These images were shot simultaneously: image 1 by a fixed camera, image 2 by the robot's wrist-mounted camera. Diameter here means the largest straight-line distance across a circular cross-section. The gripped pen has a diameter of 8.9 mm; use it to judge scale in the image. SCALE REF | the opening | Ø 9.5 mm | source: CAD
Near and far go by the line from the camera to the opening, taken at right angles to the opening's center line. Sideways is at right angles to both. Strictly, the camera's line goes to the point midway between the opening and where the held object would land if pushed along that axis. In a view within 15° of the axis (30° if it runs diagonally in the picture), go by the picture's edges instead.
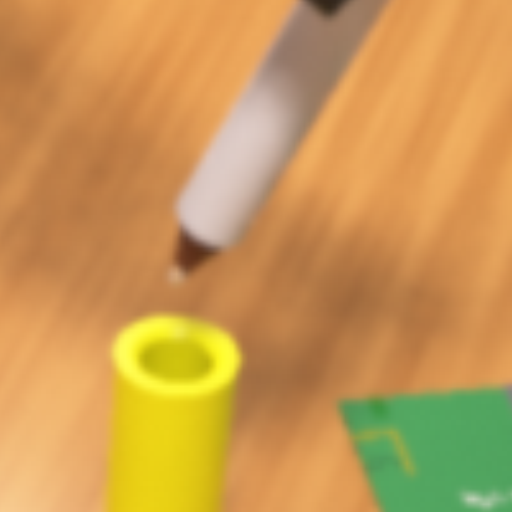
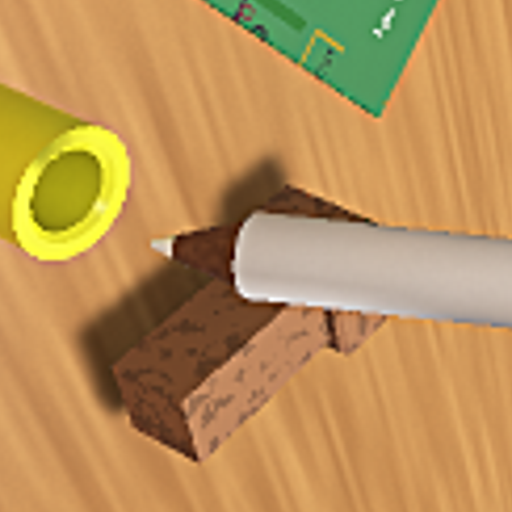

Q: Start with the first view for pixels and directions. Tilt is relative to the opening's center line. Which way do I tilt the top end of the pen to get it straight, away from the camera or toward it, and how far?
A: Away from the camera, 5.6 degrees
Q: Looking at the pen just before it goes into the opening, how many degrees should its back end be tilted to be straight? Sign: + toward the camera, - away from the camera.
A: -5.6°
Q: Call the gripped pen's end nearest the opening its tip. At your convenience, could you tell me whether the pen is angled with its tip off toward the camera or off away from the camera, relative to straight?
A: Away
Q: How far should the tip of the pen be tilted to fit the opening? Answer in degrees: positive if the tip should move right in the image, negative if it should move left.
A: +19.8°
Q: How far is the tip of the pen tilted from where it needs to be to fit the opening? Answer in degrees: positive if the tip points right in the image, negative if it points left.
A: -19.8°
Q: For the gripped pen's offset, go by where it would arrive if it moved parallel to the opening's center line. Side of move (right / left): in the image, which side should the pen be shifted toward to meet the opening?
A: Right
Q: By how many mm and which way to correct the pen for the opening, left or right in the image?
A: 1 mm right
